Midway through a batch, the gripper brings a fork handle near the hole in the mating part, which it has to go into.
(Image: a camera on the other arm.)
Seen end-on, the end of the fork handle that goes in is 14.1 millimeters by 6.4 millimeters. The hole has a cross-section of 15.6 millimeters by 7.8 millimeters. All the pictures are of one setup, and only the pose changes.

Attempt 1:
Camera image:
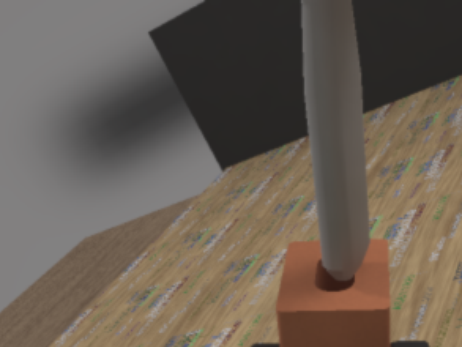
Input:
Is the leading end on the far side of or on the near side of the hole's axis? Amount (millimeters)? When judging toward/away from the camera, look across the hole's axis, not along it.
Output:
0 mm

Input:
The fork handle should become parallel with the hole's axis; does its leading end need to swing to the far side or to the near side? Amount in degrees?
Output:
2.7° to the near side

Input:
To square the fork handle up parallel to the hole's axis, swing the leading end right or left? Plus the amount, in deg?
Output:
2.1° left

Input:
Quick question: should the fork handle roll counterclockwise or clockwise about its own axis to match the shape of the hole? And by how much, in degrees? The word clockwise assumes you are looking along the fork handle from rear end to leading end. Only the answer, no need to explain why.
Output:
21.7° counterclockwise
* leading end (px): (348, 269)
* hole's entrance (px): (335, 272)
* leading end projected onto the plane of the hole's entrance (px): (348, 271)

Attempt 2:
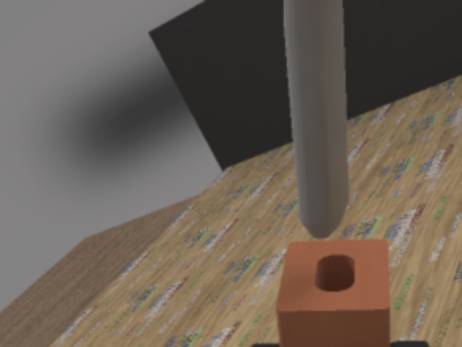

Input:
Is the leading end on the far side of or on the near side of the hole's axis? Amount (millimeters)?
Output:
3 mm to the near side

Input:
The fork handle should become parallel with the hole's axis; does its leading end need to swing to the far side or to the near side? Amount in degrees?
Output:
0.0°

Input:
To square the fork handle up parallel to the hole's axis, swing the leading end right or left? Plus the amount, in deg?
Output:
0.0°

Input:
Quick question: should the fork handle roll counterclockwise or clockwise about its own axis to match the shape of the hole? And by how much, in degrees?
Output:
19.1° counterclockwise
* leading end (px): (325, 229)
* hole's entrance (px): (335, 272)
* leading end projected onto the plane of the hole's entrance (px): (328, 279)

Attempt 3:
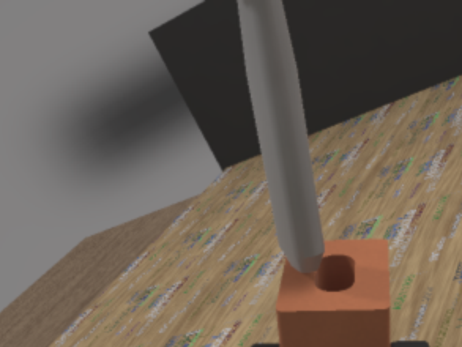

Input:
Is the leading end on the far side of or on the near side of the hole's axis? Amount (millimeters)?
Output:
0 mm

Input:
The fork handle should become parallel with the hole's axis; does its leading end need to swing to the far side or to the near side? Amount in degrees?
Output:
8.5° to the far side

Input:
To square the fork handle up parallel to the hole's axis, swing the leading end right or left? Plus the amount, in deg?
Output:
5.4° left

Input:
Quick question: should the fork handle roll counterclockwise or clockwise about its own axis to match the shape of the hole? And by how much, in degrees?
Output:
26.8° clockwise
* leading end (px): (304, 266)
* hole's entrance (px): (335, 272)
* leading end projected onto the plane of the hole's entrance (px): (305, 274)

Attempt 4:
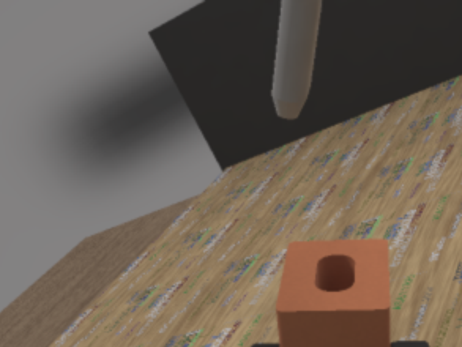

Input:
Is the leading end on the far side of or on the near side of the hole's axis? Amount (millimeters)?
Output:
12 mm to the far side

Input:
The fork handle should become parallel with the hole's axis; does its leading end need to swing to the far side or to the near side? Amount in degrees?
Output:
2.8° to the near side

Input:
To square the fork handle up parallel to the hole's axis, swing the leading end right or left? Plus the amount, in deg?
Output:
11.6° right

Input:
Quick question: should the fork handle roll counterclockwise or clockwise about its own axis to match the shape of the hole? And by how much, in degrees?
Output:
1.4° counterclockwise
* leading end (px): (289, 111)
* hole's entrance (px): (335, 272)
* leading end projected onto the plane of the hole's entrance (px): (299, 247)

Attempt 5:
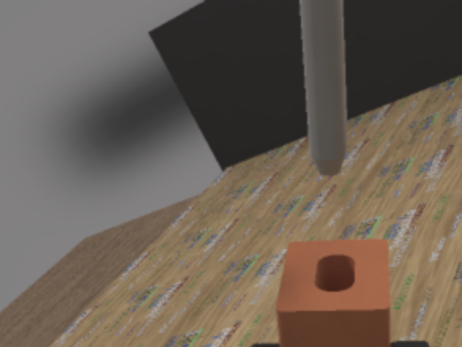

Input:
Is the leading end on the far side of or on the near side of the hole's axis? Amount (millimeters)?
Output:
0 mm

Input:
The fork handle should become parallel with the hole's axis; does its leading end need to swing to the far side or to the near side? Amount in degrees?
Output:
0.0°

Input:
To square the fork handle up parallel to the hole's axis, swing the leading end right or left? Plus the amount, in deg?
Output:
0.0°

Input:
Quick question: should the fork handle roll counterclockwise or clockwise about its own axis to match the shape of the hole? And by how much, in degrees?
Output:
0.0°
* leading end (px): (330, 167)
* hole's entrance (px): (335, 272)
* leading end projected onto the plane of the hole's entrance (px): (335, 272)

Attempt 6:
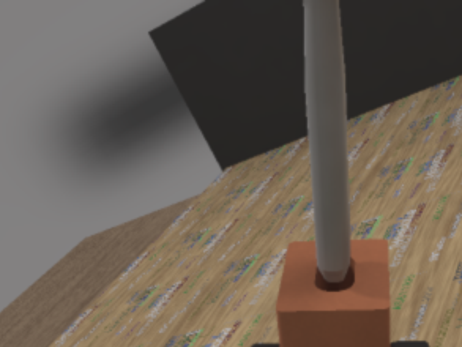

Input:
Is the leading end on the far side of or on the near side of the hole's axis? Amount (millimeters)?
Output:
0 mm

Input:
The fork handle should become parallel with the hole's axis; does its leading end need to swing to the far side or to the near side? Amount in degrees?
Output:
0.1° to the far side

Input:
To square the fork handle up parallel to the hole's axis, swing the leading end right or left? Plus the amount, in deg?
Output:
0.1° left

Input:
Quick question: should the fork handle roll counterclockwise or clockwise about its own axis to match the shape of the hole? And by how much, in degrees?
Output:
0.0°
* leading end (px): (335, 272)
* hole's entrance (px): (335, 272)
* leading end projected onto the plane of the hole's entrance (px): (335, 272)

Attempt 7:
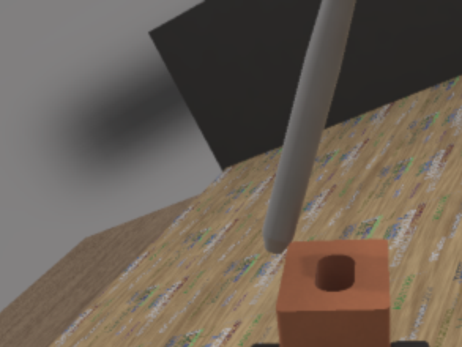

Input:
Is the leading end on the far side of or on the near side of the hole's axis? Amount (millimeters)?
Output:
7 mm to the far side

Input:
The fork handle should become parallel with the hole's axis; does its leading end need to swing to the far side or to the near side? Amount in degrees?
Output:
3.0° to the far side

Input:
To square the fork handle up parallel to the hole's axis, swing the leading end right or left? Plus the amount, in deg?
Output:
19.0° right

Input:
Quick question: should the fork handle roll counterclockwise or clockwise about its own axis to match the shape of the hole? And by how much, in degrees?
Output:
0.0°
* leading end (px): (275, 245)
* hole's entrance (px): (335, 272)
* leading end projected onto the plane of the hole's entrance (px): (276, 261)

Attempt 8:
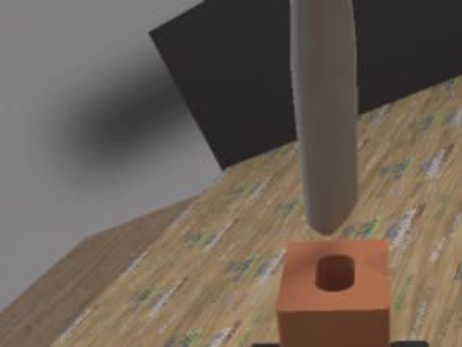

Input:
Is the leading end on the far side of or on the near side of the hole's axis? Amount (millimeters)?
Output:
10 mm to the far side

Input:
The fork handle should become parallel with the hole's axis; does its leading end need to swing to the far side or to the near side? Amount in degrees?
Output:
15.6° to the near side

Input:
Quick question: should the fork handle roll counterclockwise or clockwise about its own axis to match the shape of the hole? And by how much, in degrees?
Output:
33.1° counterclockwise
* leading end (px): (333, 223)
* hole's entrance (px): (335, 272)
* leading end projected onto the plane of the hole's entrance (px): (334, 249)
